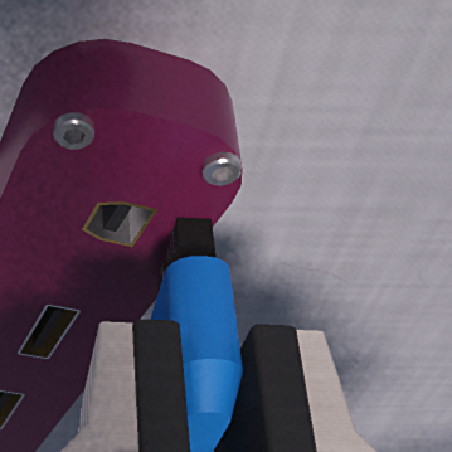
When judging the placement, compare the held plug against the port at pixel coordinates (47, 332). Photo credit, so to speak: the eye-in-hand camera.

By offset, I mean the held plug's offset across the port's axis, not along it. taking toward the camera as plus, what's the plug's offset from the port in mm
+24.3 mm

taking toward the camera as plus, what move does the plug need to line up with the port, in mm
-24.3 mm

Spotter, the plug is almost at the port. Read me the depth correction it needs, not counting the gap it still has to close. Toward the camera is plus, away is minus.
-24.3 mm

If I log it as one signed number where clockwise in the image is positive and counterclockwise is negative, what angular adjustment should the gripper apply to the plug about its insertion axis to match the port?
14.4°

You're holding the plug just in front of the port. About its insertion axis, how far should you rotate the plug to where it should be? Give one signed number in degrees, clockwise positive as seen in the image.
+14.4°

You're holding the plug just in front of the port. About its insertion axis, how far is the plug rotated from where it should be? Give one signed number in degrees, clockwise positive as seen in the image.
-14.4°

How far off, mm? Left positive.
-24.1 mm
